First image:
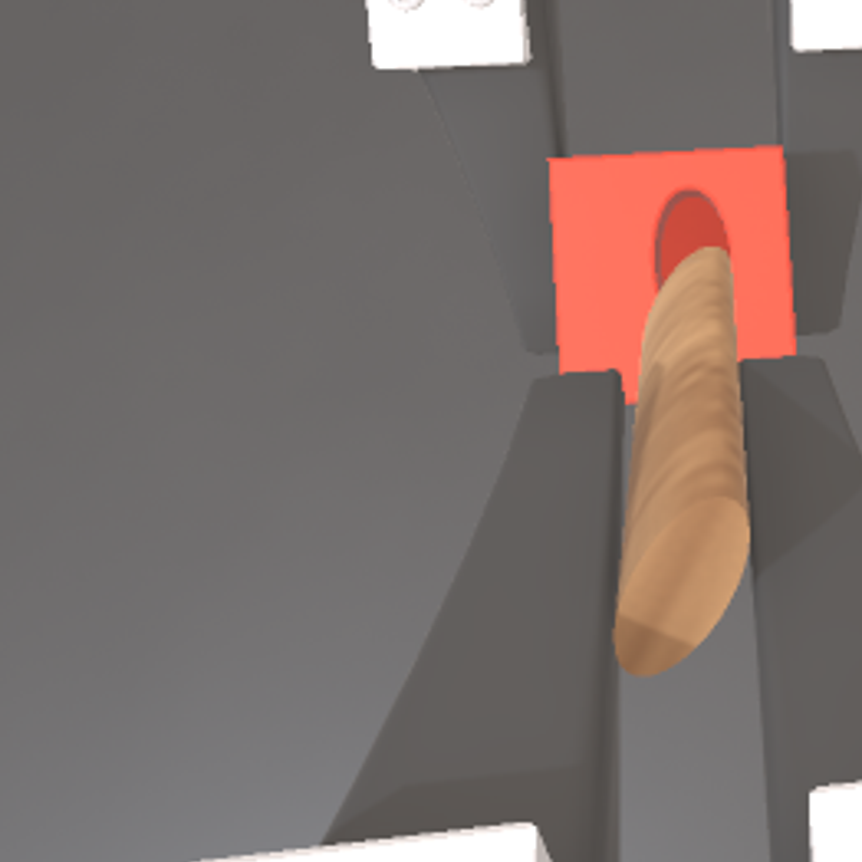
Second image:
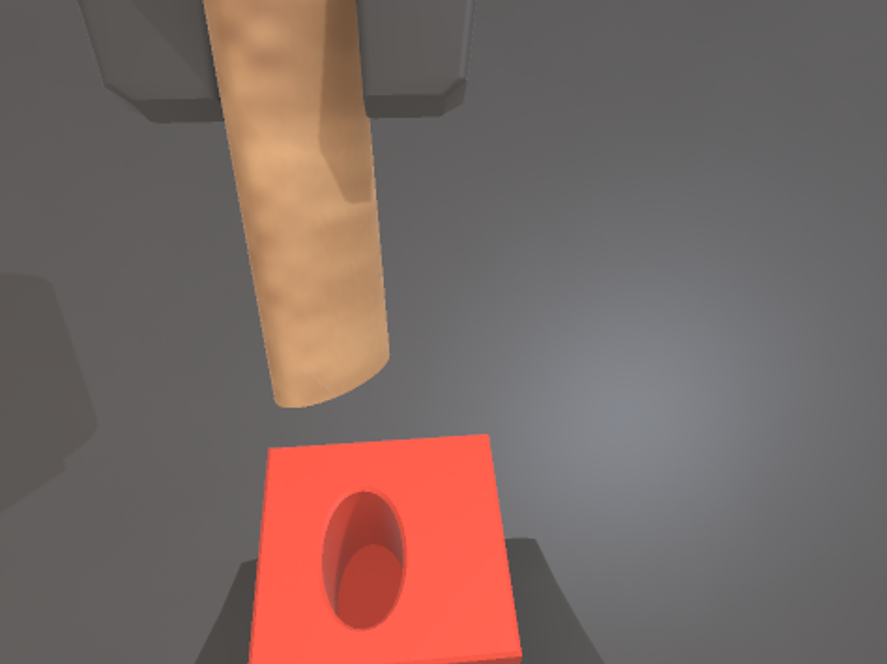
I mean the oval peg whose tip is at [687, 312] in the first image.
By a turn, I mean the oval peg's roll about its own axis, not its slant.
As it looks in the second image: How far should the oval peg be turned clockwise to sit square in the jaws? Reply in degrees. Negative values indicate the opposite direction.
-28

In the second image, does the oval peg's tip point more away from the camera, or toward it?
away

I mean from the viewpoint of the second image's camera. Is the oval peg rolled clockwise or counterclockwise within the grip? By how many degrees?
clockwise, 28°

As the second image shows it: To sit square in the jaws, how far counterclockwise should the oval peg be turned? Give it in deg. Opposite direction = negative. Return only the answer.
+28
